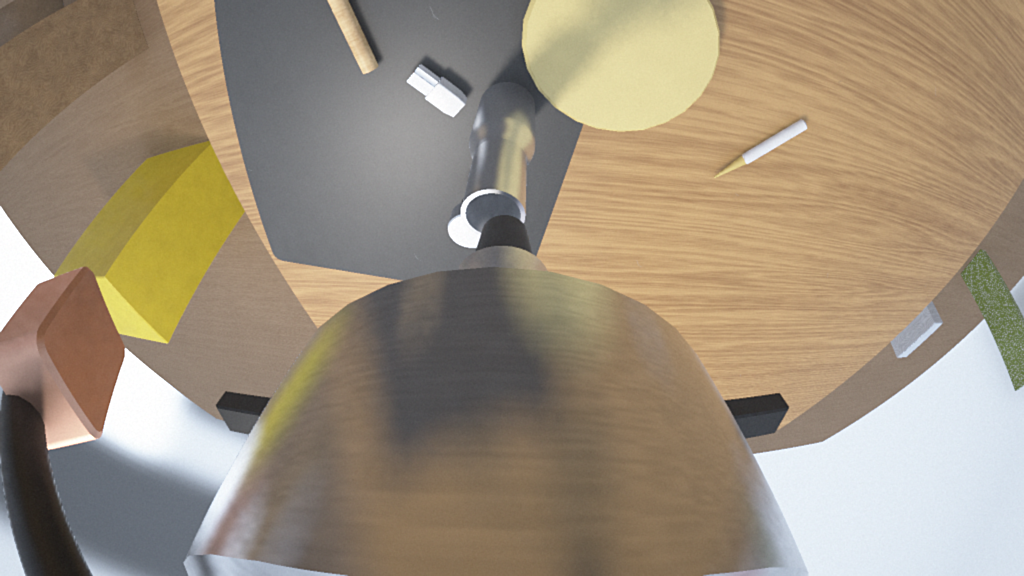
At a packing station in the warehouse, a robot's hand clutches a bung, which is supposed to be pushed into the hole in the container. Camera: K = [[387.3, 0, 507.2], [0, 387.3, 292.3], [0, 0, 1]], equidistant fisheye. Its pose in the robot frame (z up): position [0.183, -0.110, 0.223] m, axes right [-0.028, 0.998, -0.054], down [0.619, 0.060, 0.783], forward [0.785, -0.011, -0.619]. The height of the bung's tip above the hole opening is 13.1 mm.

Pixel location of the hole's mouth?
(492, 215)
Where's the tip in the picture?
(504, 233)
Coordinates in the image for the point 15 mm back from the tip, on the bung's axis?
(503, 259)
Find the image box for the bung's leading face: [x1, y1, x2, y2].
[482, 214, 527, 251]
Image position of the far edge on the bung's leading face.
(502, 250)
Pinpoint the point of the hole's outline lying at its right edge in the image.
(520, 218)
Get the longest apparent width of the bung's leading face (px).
45 px
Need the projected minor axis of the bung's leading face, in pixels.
36 px
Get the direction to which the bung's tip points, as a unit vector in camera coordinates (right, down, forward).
[0.02, -0.71, 0.70]
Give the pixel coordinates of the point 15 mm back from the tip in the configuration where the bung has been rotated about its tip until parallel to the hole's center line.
(502, 263)
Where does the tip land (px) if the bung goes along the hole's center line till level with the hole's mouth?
(506, 211)
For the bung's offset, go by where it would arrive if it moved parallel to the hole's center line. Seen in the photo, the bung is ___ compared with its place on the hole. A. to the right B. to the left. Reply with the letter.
A
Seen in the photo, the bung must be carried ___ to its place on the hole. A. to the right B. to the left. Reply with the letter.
B
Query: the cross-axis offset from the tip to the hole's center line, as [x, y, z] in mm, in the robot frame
[2.6, -5.4, 0.0]
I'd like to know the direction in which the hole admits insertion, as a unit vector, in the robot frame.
[0.00, 0.00, -1.00]
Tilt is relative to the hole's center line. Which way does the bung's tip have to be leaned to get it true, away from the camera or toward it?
Toward
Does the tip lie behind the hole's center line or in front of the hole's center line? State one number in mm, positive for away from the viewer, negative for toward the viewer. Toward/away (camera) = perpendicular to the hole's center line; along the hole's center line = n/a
-3
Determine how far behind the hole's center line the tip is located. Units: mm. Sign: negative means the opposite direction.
-3
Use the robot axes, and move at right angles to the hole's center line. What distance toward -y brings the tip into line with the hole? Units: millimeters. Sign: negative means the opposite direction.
+5
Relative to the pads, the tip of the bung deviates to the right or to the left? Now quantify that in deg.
right, 1 degree
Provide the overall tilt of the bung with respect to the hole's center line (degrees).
7 degrees
